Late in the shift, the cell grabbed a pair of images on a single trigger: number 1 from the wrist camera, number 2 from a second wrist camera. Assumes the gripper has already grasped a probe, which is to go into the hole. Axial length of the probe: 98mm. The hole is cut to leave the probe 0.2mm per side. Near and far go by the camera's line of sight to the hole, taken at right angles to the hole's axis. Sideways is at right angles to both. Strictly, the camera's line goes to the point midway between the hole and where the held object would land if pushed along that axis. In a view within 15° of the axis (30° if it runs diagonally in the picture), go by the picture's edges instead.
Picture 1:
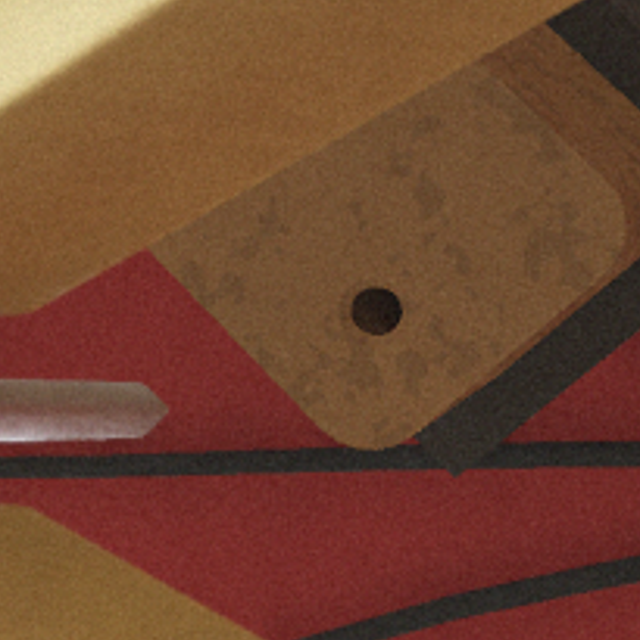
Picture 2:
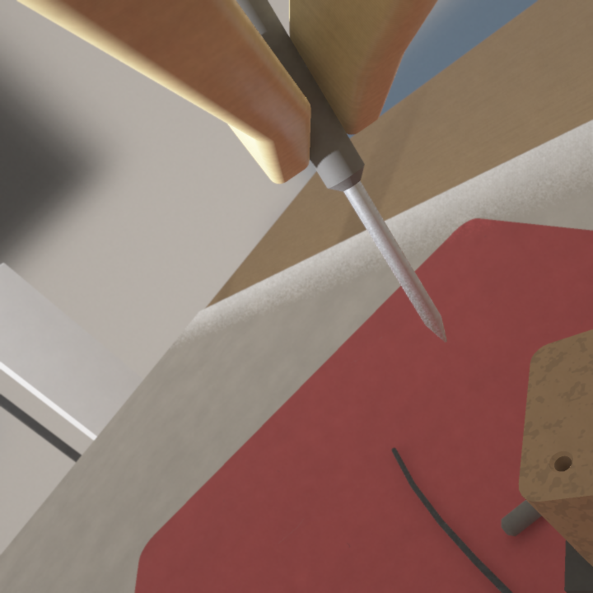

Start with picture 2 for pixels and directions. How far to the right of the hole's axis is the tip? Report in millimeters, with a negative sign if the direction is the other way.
-0.4
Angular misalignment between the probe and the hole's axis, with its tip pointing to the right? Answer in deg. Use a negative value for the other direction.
-11
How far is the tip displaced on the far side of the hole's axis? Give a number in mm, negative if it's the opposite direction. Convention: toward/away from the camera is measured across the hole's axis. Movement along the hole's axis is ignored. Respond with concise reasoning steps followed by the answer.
Picture 2: tip at (445, 341), hole at (560, 461)
Picture 1: tip at (165, 410), hole at (373, 312)
Let g be the gap along the axis, d the offset away from picture 2's camera, and s the offset to the right in picture 2
s ≈ -0.4 mm
In picture 2 it looks 29.2 mm out along the axis: 0.71 g + 0.7 d = 29.2
In picture 1 it looks -0.7 mm across the axis (down is positive): -0.64 d - 0.77 s = -0.7
Solving: g = 39.6 mm, d = 1.6 mm
Final answer: +1.6
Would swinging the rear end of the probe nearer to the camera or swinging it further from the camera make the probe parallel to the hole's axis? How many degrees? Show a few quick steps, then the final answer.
If it were straight, the probe would be seen about 60° from end-on
It's seen about 64° from end-on
Its rear end leans 64 - 60 = 4° further from the camera, so its tip points nearer to the camera
Final answer: Nearer, 4°
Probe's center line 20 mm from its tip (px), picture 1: (28, 410)
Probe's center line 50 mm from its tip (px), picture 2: (312, 121)
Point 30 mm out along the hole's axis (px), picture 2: (478, 373)
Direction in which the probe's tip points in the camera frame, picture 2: [0.54, 0.81, 0.24]
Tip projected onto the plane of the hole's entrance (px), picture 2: (555, 458)
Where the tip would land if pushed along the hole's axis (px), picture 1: (351, 314)
